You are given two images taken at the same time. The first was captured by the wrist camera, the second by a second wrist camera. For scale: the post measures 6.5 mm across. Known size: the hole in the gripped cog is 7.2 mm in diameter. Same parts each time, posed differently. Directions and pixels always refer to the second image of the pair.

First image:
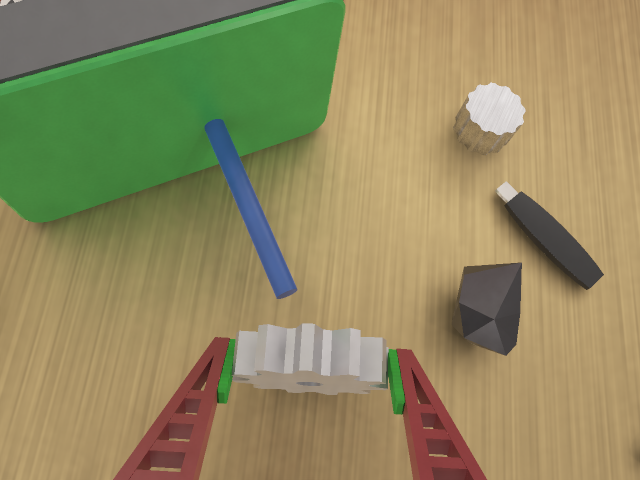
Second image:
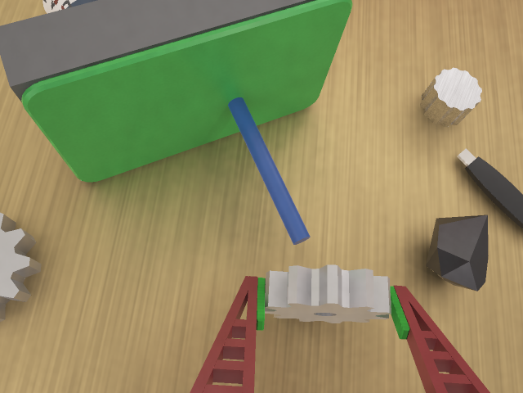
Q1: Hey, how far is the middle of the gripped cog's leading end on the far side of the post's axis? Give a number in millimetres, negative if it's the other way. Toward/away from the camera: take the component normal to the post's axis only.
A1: -2

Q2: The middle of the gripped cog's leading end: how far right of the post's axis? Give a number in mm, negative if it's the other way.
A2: +1

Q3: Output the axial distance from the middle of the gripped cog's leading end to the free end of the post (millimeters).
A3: 16

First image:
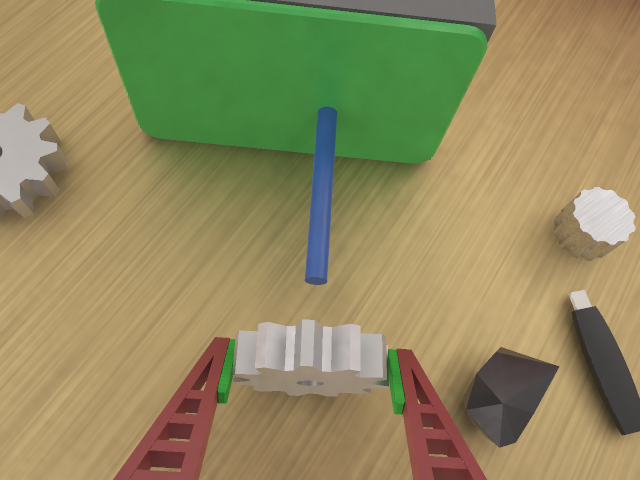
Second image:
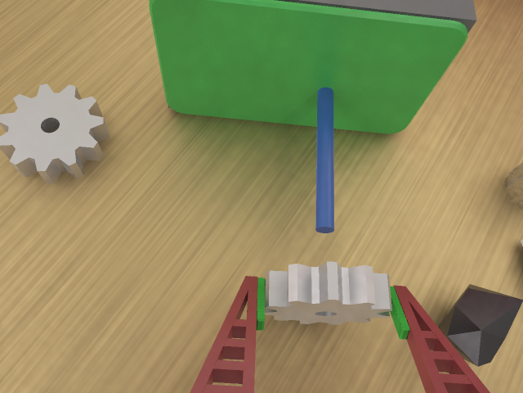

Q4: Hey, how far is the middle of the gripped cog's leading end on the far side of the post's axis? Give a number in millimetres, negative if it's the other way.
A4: 0

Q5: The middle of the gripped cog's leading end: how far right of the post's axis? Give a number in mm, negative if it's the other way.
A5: 0

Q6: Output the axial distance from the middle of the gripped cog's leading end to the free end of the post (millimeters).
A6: 18

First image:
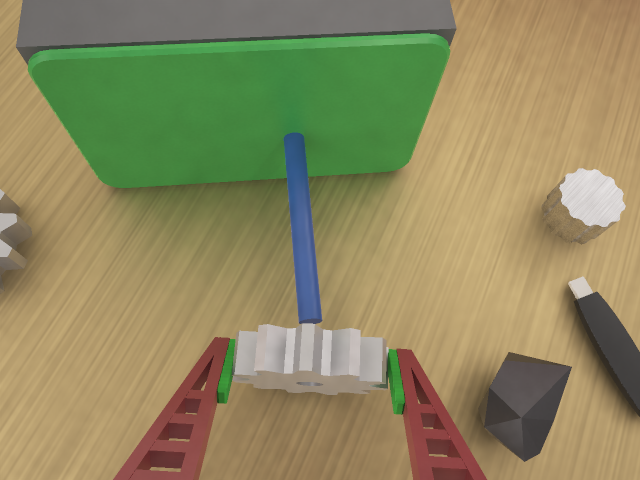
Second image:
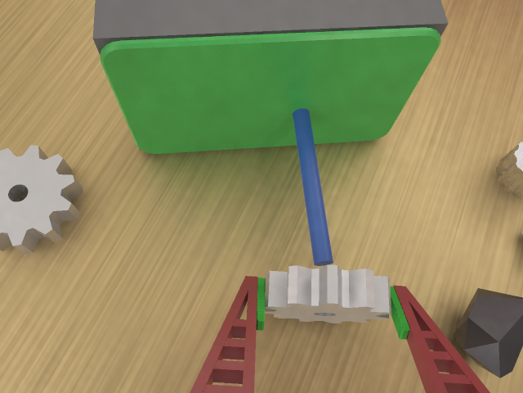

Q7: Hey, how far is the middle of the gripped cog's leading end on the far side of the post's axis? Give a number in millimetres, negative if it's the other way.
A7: +2

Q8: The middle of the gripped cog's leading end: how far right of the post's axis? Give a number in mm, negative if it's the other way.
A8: 0

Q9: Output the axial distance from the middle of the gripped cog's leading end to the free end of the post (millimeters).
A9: 5

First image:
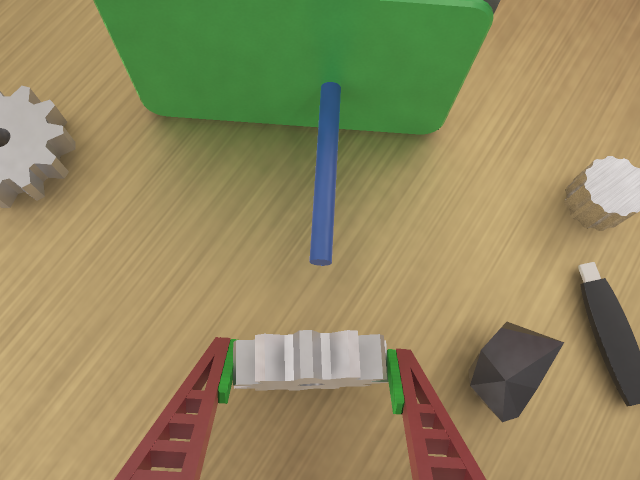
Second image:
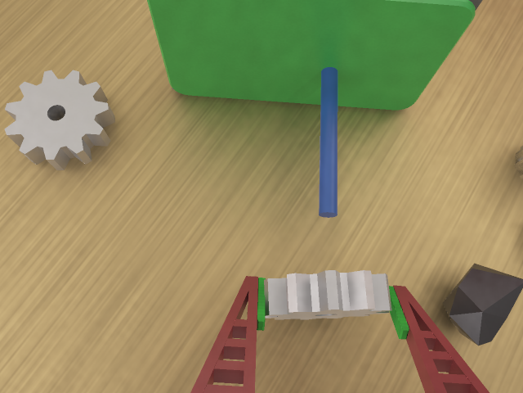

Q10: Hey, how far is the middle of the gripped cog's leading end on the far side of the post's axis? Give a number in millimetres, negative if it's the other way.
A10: -2

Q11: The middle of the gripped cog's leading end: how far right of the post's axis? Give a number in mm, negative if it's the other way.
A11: -1

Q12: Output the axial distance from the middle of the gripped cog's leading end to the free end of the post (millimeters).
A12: 23

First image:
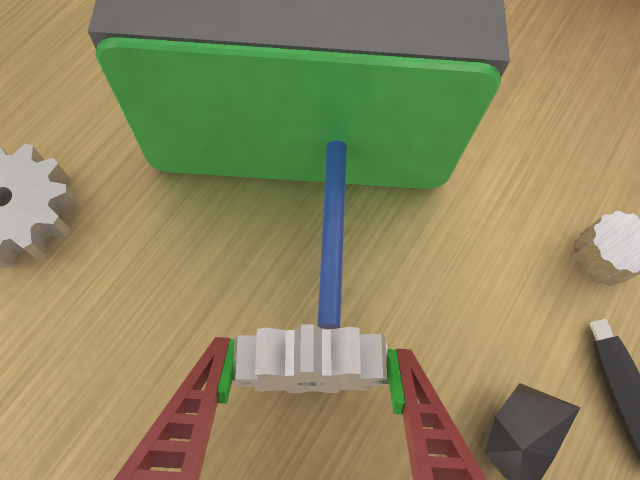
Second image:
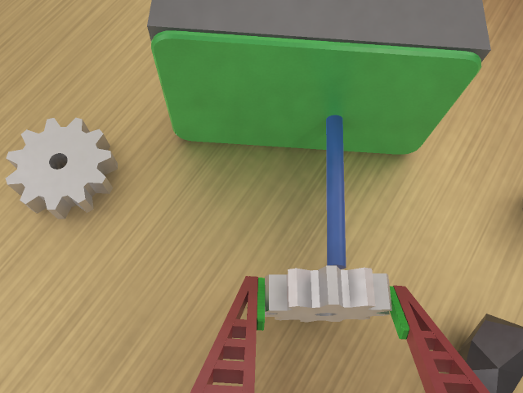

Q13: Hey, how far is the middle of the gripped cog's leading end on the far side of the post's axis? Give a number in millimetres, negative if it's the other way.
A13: -4

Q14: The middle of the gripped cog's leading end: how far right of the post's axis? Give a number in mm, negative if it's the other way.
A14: -4

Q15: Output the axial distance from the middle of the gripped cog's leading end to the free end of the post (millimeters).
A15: 5

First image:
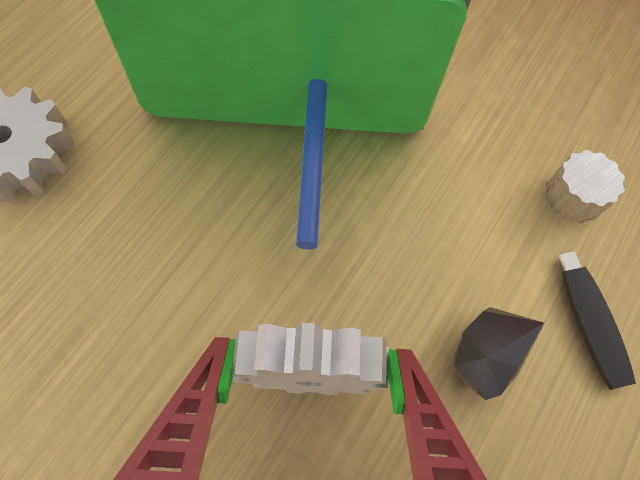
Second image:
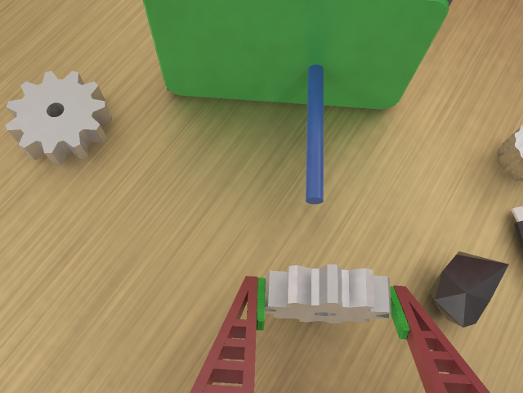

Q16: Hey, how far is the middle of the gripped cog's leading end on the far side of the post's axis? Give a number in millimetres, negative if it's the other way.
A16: -3

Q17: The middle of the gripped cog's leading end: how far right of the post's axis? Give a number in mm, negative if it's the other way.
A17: +4

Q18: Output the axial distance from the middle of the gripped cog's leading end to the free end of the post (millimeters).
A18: 30
